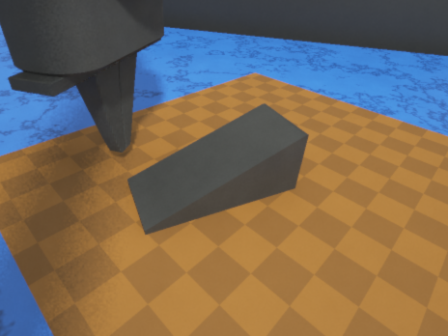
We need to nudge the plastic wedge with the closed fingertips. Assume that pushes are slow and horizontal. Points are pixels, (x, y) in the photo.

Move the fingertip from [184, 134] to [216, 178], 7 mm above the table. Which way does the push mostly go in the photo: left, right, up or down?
down

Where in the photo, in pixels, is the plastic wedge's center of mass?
[233, 163]

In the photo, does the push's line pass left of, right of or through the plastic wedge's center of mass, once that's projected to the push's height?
Left of it

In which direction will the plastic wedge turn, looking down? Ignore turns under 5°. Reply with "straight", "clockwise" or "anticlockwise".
anticlockwise
